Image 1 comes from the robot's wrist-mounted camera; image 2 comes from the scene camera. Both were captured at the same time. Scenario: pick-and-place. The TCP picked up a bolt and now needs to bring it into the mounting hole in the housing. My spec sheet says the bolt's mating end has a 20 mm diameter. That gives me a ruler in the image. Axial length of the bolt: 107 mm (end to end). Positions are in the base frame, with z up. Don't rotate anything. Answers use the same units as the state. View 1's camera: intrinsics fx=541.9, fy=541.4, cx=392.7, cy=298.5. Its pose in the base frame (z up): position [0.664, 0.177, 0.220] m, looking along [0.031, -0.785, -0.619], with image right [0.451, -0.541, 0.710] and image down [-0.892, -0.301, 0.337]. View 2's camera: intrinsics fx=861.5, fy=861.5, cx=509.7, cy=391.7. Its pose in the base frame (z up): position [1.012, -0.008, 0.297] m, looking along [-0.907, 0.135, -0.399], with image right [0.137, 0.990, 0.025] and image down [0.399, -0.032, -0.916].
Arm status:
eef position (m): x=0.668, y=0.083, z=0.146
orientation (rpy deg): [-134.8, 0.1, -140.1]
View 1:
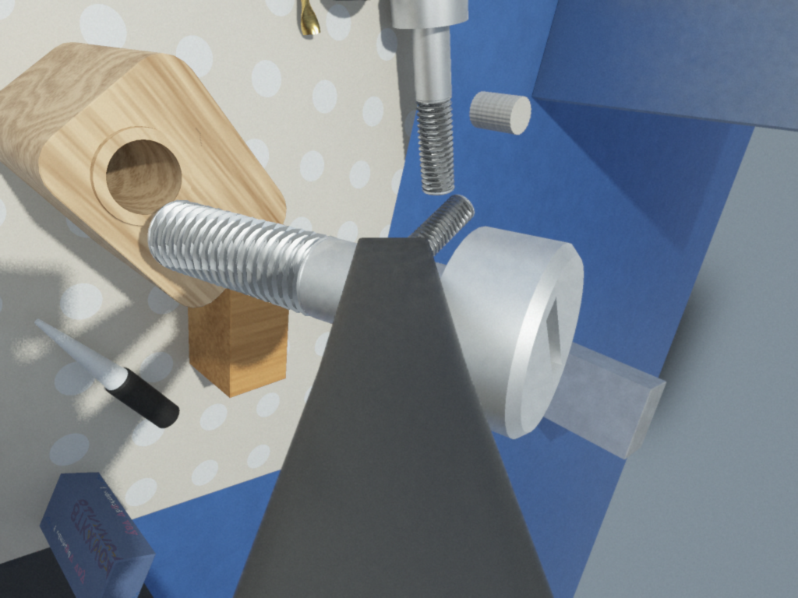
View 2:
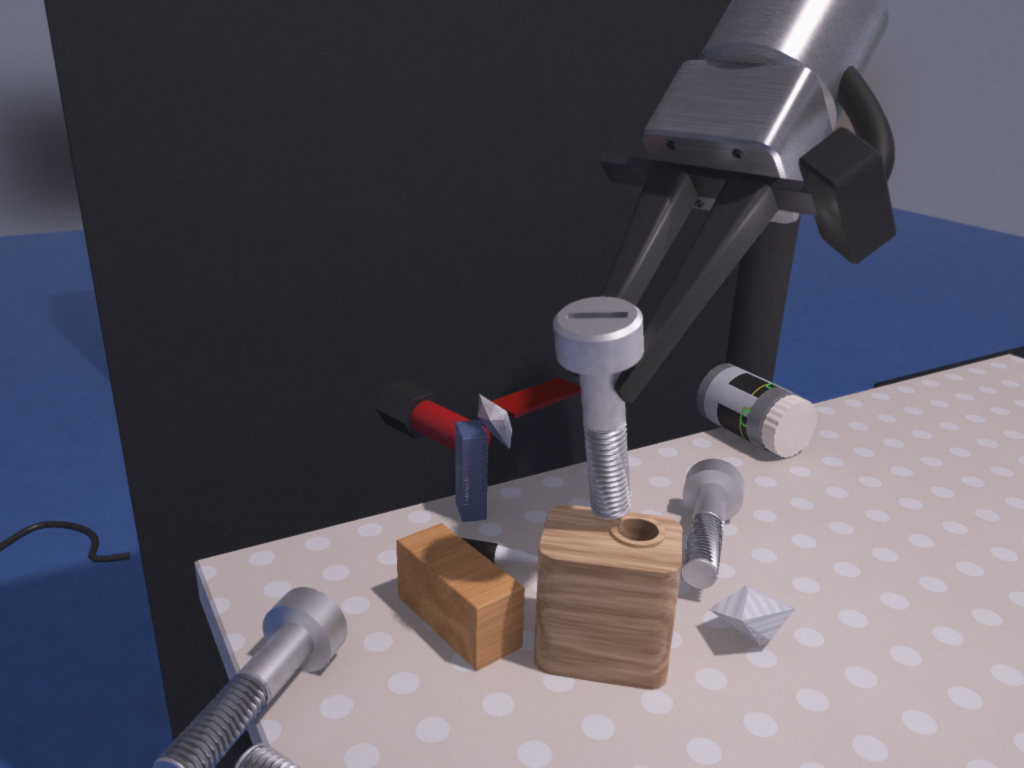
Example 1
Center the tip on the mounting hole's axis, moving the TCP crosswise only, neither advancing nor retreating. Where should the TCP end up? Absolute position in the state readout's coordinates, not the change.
x=0.678, y=0.094, z=0.146

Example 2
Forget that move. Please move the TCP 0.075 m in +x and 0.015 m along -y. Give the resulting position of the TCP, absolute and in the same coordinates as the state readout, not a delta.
x=0.743, y=0.068, z=0.146
